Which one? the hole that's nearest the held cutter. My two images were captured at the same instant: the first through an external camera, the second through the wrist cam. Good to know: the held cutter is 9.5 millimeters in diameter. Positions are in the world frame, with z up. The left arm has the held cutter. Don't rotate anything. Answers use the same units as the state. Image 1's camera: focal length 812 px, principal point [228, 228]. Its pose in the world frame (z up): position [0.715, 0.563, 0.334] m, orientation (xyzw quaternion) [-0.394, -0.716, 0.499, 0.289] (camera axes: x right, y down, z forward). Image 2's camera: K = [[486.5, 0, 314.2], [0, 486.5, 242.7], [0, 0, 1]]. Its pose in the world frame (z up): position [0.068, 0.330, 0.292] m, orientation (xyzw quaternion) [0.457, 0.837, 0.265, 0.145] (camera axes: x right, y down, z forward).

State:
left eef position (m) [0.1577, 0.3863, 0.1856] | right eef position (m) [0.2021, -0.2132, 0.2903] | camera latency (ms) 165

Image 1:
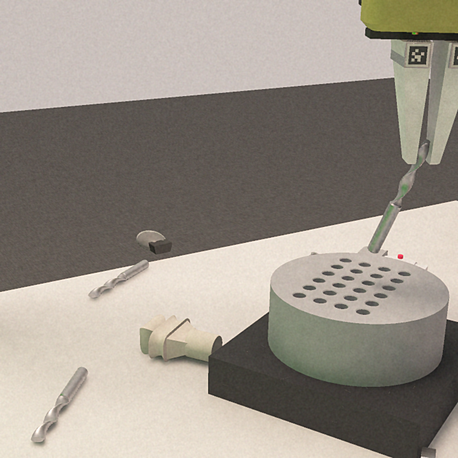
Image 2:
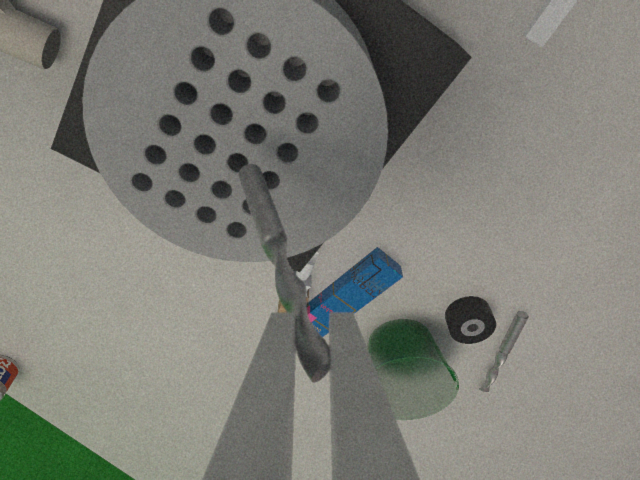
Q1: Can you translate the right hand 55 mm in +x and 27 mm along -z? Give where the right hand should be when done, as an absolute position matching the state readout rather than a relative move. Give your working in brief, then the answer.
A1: Now at [0.2021, -0.2132, 0.2903]
Move by [0.0550, 0.0000, -0.0270]
x: 0.2021 + 0.0550 = 0.2571
y: -0.2132 + 0.0000 = -0.2132
z: 0.2903 - 0.0270 = 0.2633
=> [0.2571, -0.2132, 0.2633]
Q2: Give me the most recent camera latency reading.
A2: 165 ms
